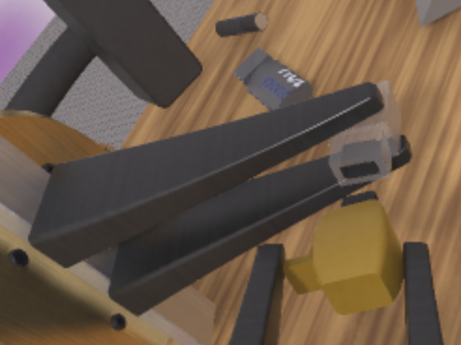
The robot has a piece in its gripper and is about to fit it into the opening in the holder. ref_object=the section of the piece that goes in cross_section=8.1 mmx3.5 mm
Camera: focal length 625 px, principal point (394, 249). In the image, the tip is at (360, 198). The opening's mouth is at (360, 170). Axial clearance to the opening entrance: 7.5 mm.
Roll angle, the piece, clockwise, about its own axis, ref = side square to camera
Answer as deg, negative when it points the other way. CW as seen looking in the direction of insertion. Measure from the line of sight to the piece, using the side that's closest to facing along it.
-21
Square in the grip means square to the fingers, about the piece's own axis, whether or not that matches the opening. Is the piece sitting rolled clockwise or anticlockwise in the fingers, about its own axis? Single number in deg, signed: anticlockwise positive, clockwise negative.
+18
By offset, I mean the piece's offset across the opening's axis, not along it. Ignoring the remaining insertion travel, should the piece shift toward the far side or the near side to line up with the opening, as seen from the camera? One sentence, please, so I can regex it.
It should shift toward the near side.
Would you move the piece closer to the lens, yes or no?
Yes
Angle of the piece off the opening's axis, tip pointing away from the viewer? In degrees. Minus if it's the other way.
+7
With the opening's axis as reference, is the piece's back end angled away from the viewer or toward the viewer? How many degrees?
Toward, 7°
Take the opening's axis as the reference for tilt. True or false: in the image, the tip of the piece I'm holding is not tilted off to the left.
False
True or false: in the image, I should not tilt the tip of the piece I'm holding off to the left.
True
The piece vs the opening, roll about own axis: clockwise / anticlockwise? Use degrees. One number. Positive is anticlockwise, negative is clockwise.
+2
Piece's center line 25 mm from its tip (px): (358, 281)
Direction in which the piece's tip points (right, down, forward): [-0.02, -0.73, 0.69]
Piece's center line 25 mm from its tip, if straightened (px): (352, 290)
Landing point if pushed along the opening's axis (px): (362, 175)
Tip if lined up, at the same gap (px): (357, 194)
